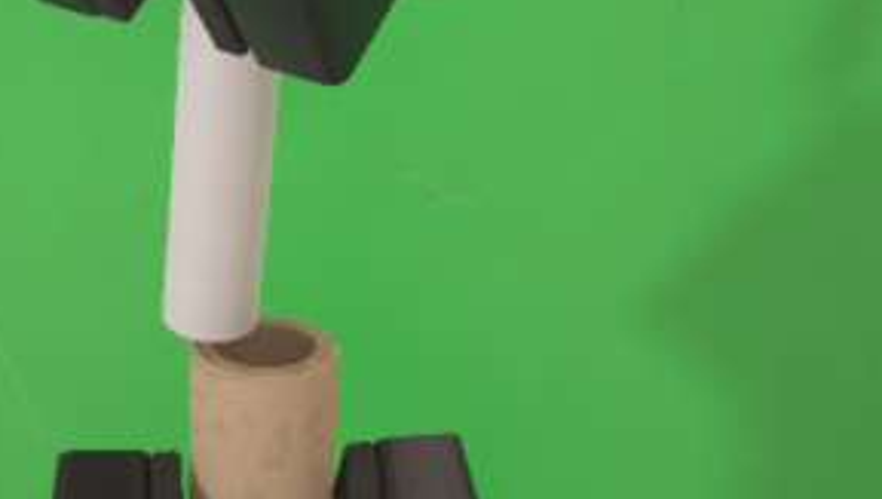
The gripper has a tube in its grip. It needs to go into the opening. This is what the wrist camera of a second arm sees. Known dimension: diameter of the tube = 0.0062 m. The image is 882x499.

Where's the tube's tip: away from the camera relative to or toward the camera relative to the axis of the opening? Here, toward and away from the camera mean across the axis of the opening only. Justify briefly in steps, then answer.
Tip at (209, 317), opening at (264, 344)
Gap along the axis ≈ 0.9 mm
Pushed straight in, it lands at (209, 330)
Its miss has a component of 14.0 px away from the camera
Scale that way ≈ 6.5 px/mm
Offset = 14.0 / 6.5 = 2.2 mm
So: Away
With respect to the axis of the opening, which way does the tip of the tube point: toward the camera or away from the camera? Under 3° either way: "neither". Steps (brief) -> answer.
Tip at (209, 317)
10 mm back along its center line: (221, 180)
If it were straight, that would be at (209, 174)
The difference has a component of 4.8 px toward the camera
At about 5.05 px/mm, that's 4.8 / 5.05 = 1.0 mm
Its rear end leans asin(1.0 / 10) = 6° that way, so its tip points away from the camera
So: Away
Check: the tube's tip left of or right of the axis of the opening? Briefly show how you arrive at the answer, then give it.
Tip at (209, 317), opening at (264, 344)
Gap along the axis ≈ 0.9 mm
Pushed straight in, it lands at (209, 330)
Its miss has a component of 55.3 px left
Scale that way ≈ 15.28 px/mm
Offset = 55.3 / 15.28 = 3.6 mm
So: Left
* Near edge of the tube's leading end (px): (208, 341)
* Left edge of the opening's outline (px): (212, 344)
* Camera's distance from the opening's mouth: 8.8 cm
